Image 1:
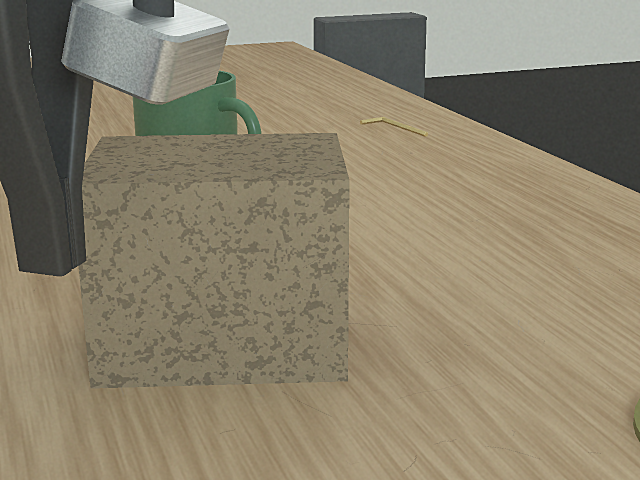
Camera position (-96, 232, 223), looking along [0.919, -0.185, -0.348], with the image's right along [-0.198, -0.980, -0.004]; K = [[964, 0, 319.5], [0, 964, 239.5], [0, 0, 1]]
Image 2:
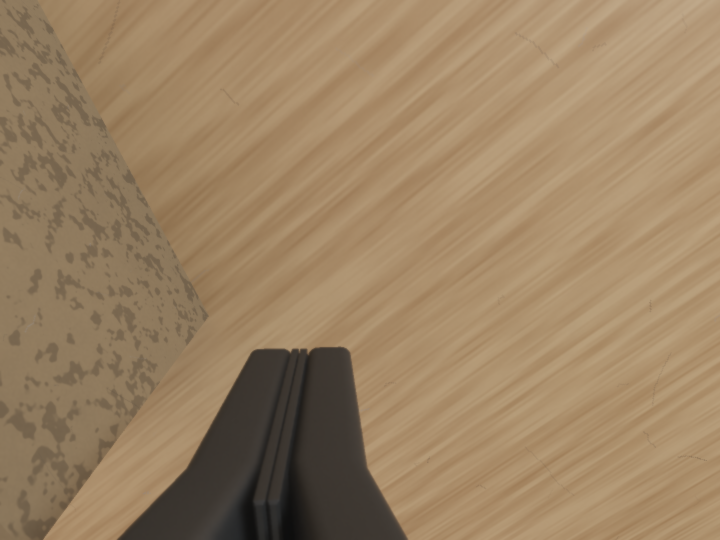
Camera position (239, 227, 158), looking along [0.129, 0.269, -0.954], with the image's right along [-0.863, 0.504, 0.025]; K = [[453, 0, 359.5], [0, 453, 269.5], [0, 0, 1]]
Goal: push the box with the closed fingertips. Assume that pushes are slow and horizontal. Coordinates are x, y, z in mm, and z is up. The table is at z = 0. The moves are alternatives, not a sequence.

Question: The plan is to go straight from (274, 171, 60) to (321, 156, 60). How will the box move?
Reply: It slides, and turns counterclockwise by about 25° (seen from above).

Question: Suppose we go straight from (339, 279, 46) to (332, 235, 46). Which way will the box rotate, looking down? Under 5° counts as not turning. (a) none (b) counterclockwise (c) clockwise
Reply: b
